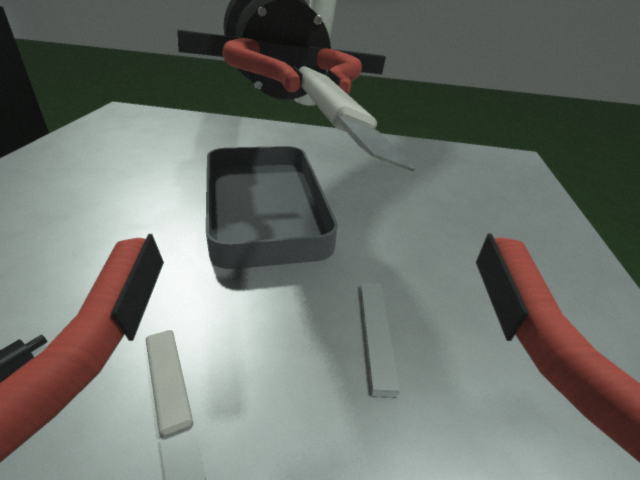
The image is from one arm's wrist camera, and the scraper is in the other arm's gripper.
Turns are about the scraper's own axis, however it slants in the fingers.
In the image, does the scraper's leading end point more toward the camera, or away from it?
Toward
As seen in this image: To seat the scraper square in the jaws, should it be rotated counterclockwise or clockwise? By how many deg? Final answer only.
Counterclockwise, 16.3 degrees
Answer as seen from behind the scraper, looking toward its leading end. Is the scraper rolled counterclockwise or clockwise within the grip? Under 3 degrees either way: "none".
Counterclockwise
